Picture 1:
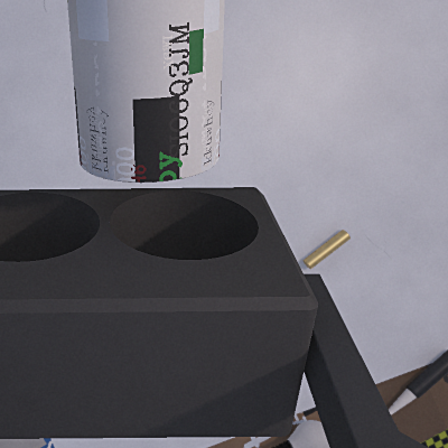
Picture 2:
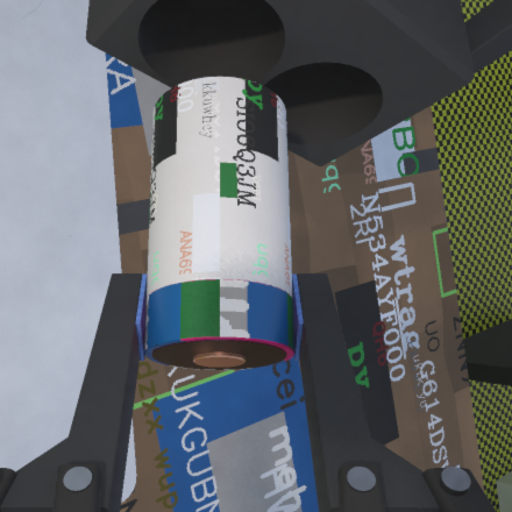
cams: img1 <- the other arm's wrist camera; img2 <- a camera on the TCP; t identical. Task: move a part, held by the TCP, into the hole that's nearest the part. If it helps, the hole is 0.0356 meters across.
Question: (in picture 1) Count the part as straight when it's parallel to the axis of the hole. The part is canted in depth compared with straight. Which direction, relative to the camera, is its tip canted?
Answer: Toward the camera
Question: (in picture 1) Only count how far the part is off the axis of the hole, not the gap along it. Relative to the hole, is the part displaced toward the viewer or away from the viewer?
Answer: Away from the viewer
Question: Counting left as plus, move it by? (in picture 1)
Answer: -9 mm
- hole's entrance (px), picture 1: [183, 221]
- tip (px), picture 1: [148, 158]
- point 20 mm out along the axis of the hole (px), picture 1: [188, 142]
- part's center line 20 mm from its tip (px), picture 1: [146, 72]
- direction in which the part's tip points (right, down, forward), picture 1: [0.06, 0.87, 0.49]
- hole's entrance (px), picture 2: [211, 43]
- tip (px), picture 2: [219, 116]
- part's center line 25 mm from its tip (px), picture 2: [219, 207]
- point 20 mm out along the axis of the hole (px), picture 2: [211, 110]
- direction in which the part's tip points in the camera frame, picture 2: [0.00, -0.95, 0.31]
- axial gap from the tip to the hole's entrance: 13 mm
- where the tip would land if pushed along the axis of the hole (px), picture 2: [219, 72]
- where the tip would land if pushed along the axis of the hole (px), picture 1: [147, 209]
